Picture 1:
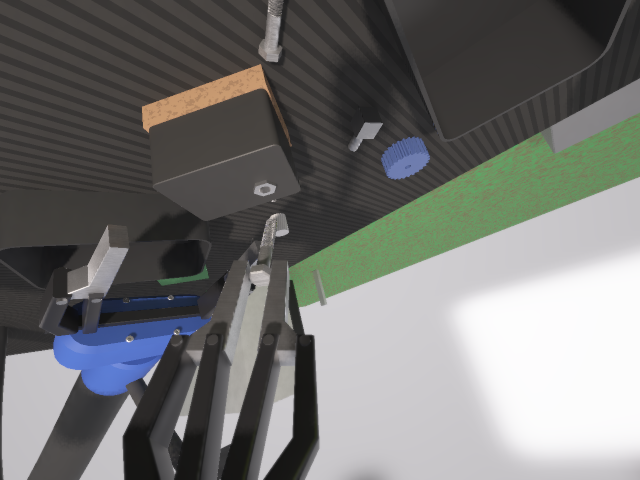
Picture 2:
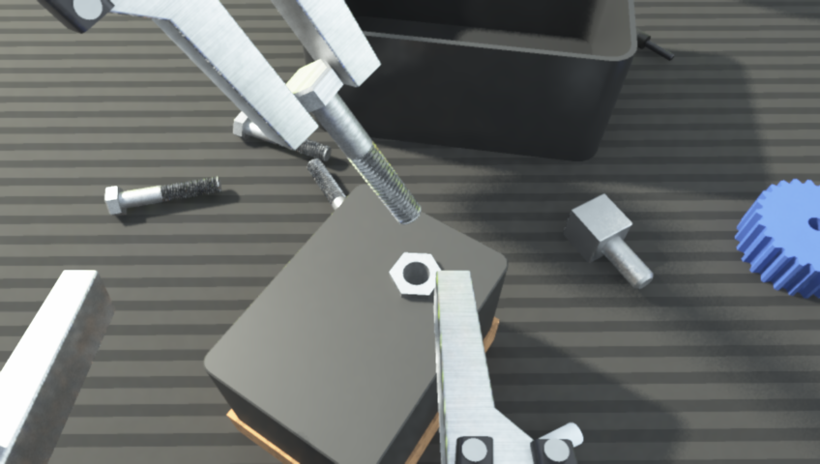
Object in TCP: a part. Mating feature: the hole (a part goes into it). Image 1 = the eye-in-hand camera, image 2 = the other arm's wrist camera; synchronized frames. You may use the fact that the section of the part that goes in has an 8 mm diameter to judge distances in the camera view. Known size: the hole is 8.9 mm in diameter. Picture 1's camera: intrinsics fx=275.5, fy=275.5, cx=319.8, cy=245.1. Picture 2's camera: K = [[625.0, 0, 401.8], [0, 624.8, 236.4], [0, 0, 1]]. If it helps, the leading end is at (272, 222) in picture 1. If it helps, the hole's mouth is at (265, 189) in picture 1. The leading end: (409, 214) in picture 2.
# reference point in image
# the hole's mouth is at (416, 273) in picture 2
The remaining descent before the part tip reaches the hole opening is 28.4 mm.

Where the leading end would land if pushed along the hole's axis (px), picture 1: (264, 187)
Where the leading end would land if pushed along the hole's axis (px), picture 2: (408, 266)
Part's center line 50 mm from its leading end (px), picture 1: (260, 278)
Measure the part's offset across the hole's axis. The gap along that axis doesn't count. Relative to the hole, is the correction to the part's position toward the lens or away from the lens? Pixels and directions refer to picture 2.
Toward the lens
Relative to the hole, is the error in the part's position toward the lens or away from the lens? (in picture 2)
Away from the lens
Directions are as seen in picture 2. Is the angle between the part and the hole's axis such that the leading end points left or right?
Right
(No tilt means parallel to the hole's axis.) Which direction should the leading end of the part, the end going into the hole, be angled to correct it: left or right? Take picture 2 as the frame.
left
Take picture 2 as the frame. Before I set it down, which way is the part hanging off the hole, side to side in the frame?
Left
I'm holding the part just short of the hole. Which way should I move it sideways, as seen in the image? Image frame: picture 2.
Right.
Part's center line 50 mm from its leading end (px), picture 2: (307, 79)
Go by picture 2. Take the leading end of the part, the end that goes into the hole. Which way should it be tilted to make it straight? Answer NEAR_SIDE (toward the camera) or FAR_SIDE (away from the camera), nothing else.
FAR_SIDE
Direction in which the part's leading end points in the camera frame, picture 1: [0.00, -0.68, 0.73]
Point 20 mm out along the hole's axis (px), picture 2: (417, 238)
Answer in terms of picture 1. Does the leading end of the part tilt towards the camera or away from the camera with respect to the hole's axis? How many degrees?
Away, 28.1°
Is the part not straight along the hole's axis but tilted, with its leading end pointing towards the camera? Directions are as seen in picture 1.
No
